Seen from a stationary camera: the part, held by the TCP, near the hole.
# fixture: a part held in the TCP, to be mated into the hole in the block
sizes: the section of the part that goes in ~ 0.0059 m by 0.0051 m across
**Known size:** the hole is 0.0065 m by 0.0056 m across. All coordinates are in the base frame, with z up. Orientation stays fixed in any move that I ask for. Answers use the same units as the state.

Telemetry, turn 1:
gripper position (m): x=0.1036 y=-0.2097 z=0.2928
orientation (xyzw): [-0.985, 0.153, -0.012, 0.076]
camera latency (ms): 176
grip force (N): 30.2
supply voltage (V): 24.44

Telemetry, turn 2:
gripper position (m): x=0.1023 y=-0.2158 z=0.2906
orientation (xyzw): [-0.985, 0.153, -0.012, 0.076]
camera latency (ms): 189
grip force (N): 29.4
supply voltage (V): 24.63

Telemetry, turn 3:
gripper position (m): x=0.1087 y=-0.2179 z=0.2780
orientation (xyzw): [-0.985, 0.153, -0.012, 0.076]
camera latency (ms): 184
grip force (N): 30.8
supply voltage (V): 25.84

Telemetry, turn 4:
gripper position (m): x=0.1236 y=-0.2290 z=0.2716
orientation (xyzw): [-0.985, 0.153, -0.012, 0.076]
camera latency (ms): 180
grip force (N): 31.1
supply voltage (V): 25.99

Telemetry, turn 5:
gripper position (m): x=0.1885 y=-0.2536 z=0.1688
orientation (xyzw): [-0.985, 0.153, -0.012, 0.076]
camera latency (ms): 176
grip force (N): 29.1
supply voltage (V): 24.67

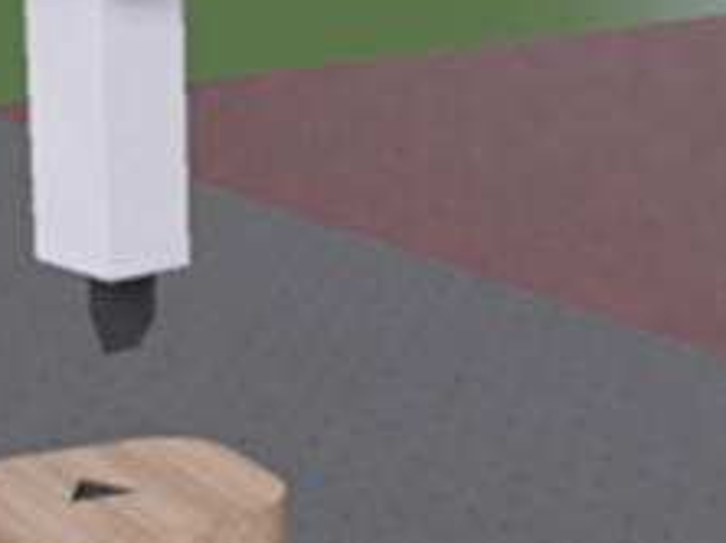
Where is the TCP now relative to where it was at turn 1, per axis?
x=0.0849 y=-0.0439 z=-0.1240
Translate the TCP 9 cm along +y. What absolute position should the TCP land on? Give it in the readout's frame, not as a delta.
x=0.1885 y=-0.1636 z=0.1688
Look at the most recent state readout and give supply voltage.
24.67 V
